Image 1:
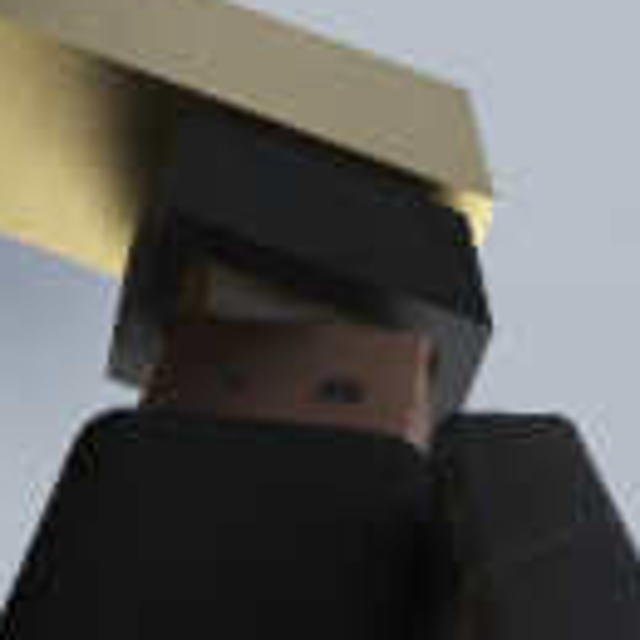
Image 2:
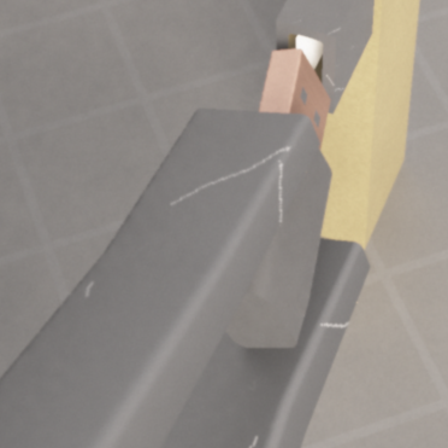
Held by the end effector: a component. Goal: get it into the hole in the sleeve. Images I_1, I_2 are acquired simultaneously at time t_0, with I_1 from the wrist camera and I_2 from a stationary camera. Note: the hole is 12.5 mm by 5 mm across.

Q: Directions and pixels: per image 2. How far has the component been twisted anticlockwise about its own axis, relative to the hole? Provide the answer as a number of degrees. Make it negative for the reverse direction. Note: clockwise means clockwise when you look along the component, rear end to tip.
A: +19
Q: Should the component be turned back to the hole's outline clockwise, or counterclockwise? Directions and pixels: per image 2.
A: clockwise
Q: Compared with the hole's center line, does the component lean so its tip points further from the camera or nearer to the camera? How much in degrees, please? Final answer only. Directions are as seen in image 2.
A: 2 deg nearer
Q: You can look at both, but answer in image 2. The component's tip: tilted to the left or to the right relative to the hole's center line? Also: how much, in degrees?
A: 12 deg left
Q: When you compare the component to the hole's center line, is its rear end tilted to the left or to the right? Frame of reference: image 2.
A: right
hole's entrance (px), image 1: [299, 353]
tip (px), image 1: [299, 365]
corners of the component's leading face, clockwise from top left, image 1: [172, 308], [430, 332], [428, 422], [171, 396]
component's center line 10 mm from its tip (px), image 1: [265, 486]
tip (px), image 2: [302, 75]
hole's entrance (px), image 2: [305, 68]
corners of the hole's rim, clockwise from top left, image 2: [288, 32], [323, 42], [321, 102], [288, 93]
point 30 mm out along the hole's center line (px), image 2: [220, 233]
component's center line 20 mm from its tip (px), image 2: [276, 197]
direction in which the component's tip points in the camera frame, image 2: [0.19, -0.82, 0.54]
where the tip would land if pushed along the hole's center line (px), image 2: [305, 68]
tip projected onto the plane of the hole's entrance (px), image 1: [299, 354]
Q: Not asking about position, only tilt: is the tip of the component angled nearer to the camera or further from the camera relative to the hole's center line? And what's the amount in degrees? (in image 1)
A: 9 deg nearer
